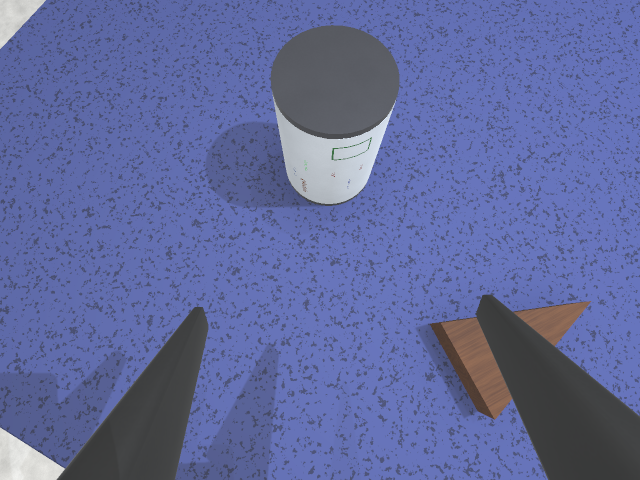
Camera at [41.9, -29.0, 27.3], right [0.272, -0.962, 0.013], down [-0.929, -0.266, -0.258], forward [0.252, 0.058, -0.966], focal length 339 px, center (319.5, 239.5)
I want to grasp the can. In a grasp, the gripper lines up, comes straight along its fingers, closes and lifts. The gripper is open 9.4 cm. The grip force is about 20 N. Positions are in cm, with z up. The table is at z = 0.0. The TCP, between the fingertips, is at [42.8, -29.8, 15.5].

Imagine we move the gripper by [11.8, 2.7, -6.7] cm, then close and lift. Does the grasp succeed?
Yes.

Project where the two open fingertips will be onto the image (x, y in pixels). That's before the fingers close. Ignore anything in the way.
[265, 121] and [415, 116]

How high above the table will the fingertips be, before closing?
8.8 cm
